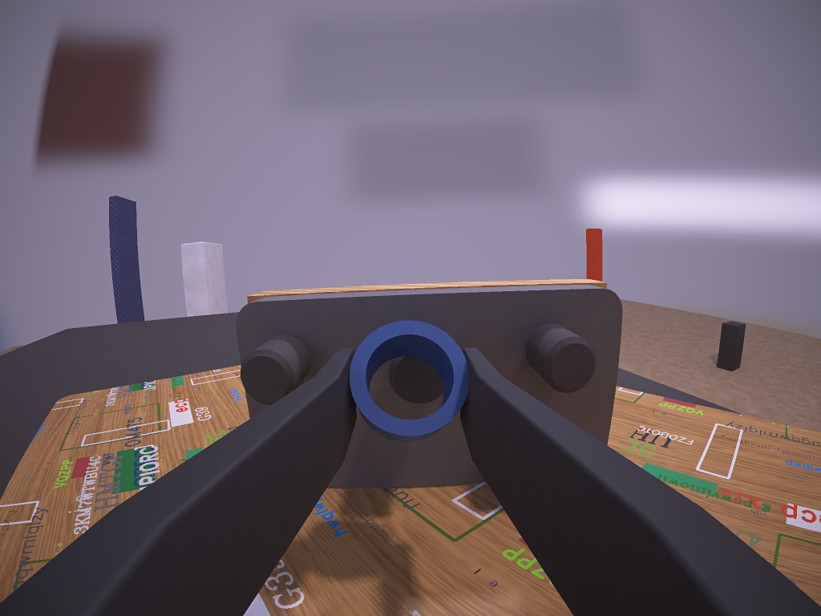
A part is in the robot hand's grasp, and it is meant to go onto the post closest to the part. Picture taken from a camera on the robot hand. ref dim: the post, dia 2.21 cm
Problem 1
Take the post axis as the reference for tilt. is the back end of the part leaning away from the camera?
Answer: no
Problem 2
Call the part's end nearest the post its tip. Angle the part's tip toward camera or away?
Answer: toward
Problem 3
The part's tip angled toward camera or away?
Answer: away
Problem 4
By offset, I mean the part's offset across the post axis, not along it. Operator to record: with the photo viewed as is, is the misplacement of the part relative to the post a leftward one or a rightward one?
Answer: Leftward
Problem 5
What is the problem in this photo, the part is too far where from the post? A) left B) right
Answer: A
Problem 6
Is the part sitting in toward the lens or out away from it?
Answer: out
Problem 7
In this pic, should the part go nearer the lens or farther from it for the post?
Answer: Nearer
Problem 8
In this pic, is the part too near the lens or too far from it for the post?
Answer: Too far
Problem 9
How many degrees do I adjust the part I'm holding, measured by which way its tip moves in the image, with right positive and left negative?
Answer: 4.0°
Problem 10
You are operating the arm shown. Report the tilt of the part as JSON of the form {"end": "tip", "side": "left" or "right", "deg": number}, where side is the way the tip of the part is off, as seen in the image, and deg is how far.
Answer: {"end": "tip", "side": "left", "deg": 4.0}
